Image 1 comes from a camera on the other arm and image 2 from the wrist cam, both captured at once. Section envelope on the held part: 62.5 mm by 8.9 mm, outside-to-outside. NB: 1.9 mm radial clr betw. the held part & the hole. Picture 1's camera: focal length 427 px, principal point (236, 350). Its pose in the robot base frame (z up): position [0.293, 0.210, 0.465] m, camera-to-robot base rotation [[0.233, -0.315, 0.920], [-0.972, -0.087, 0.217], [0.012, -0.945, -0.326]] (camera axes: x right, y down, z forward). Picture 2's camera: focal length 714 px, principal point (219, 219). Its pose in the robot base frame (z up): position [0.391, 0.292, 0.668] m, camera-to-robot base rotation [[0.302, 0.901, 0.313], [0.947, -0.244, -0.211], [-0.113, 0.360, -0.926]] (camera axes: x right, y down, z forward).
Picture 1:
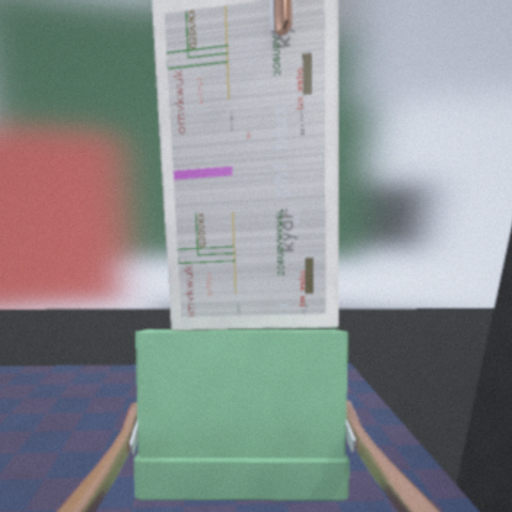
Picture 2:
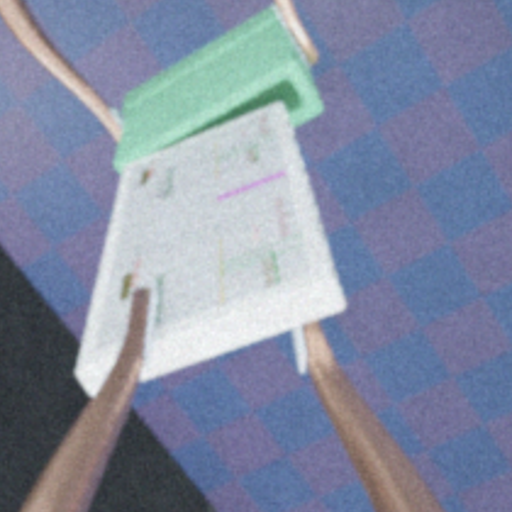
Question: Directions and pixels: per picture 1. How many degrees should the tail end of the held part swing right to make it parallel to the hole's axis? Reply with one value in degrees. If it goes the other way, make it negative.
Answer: 2

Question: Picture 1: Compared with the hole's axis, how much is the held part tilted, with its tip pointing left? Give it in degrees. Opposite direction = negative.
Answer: -2

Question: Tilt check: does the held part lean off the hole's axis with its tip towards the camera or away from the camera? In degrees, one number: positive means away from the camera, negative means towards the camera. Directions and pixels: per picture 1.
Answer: 4

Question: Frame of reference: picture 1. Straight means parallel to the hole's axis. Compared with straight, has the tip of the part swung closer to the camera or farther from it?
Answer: farther

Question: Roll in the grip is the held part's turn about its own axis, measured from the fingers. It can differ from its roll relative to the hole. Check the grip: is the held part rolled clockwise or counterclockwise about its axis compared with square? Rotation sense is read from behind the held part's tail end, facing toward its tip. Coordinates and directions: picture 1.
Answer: Counterclockwise

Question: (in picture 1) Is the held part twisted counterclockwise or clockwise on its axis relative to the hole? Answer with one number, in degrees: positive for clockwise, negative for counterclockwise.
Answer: 8

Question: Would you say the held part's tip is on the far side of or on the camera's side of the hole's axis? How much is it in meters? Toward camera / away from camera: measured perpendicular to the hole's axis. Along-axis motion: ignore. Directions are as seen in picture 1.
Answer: 0.000 m

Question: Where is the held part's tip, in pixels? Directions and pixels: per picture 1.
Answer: (253, 328)

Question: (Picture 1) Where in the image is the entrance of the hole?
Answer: (241, 331)

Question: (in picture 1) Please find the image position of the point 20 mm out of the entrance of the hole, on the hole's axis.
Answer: (241, 278)

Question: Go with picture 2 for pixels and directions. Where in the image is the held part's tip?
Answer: (205, 144)

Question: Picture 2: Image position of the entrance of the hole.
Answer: (216, 137)

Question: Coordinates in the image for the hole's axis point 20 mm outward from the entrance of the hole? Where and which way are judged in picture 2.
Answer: (217, 163)

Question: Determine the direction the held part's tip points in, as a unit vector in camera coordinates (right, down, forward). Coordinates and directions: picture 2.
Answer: [-0.02, -0.48, 0.88]

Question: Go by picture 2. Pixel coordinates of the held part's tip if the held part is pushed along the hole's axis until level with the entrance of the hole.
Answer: (205, 142)

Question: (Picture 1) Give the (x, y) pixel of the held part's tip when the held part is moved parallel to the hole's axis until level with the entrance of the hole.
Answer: (253, 331)

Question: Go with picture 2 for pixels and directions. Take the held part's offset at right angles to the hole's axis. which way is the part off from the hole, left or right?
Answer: left

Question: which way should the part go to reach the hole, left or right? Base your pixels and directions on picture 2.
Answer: right
